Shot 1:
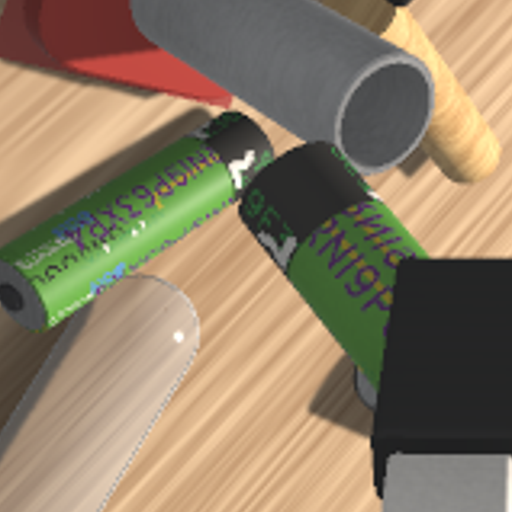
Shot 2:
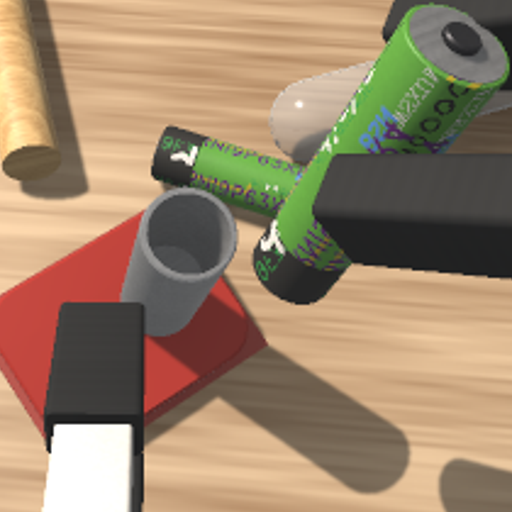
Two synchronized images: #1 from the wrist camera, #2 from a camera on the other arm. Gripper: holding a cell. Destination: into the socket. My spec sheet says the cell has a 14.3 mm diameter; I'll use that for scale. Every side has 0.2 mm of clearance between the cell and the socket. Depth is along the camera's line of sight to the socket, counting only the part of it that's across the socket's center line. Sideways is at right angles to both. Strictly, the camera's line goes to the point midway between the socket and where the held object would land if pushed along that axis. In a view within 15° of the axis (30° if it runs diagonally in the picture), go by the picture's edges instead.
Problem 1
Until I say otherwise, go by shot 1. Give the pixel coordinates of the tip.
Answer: (289, 182)

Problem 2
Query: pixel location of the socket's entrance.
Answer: (386, 116)

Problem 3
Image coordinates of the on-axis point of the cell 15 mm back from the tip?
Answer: (361, 271)

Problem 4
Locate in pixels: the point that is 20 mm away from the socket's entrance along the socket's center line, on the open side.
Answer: (491, 179)

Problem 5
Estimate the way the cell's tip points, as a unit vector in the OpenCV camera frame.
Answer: [-0.63, -0.70, 0.34]

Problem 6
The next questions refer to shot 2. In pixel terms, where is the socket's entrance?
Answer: (189, 233)

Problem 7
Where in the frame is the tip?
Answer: (291, 269)

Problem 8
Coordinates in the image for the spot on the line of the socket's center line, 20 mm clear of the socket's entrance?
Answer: (208, 191)

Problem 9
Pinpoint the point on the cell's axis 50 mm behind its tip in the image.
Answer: (458, 43)

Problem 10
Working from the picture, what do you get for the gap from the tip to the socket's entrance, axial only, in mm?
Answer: 4 mm

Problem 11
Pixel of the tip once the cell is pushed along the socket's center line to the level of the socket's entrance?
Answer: (285, 275)

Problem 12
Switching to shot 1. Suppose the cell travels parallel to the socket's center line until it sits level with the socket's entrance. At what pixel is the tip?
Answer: (269, 169)

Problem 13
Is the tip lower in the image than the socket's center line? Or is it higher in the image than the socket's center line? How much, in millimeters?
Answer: Lower, 14 mm

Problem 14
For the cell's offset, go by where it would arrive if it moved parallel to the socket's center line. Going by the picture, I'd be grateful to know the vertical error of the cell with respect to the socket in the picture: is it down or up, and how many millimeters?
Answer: Down, 14 mm

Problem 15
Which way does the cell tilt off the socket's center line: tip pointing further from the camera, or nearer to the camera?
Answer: Nearer

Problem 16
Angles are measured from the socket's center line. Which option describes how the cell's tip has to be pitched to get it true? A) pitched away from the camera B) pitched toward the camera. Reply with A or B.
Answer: A

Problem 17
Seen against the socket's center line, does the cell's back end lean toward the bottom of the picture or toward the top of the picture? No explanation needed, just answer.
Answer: Down

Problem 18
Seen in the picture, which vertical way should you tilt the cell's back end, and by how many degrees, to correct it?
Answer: Up, 15°

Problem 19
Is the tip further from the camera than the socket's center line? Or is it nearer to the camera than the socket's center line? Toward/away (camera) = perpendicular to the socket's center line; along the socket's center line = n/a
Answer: Nearer

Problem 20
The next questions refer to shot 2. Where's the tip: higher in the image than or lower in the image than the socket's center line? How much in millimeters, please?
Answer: Lower, 7 mm

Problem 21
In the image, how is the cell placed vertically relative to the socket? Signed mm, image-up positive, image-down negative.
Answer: -7 mm

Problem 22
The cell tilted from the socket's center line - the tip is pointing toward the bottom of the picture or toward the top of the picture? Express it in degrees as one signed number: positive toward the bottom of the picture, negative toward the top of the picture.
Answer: 18
